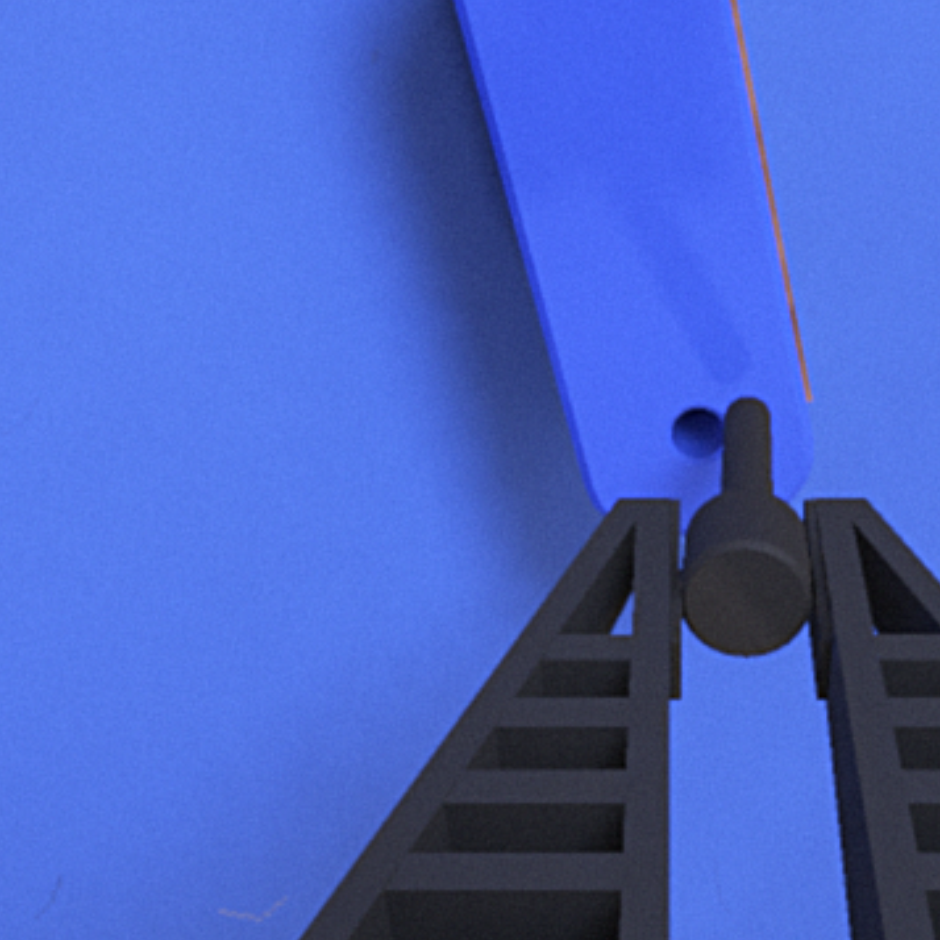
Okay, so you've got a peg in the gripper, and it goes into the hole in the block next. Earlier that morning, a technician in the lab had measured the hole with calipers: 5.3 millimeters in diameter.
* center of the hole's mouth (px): (698, 435)
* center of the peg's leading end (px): (747, 418)
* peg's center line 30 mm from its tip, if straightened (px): (774, 573)
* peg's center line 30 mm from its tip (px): (745, 564)

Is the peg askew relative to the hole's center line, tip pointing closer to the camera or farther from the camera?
farther

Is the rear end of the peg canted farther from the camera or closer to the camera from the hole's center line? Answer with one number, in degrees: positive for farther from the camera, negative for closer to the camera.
-1.9

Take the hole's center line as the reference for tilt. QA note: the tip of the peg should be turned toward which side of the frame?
Left

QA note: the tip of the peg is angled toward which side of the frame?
Right

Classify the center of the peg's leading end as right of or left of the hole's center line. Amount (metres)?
right, 0.005 m

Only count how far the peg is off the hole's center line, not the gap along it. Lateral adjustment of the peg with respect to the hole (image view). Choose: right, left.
Left
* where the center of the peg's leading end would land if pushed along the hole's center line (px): (744, 399)
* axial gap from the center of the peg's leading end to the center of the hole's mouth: 0.005 m

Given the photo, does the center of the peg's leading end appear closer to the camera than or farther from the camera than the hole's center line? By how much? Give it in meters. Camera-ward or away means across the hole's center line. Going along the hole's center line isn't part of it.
closer, 0.003 m

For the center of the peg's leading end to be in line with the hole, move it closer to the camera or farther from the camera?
farther
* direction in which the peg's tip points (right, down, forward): [0.05, -0.40, 0.92]
